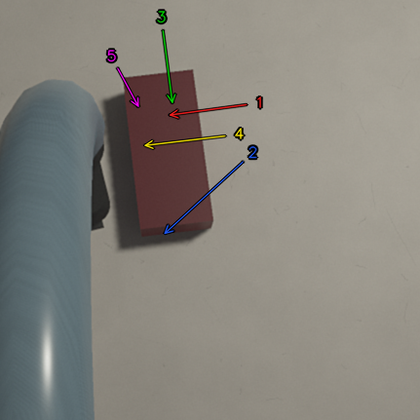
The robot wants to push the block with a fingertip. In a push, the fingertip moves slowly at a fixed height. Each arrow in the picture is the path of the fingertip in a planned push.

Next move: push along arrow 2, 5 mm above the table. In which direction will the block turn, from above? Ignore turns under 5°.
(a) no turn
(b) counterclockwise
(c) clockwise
c
